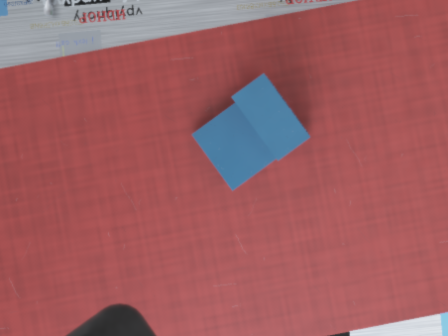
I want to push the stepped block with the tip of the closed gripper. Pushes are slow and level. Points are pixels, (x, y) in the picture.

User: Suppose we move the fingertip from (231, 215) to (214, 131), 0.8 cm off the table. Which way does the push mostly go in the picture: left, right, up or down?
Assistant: up

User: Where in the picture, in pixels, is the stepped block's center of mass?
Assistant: (264, 124)

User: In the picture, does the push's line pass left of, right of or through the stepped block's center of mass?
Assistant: Left of it

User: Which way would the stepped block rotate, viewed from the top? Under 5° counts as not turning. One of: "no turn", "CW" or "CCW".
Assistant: CW
